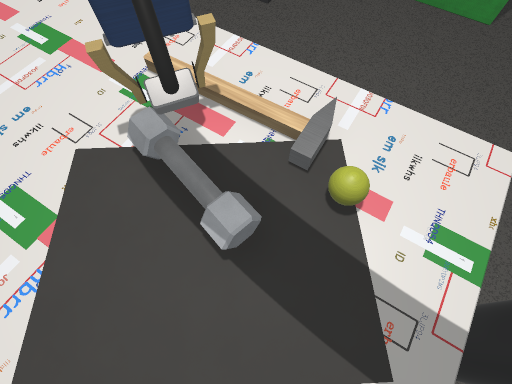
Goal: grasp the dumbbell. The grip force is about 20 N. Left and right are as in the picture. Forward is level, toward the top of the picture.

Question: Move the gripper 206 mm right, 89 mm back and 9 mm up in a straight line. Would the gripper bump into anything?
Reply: No.
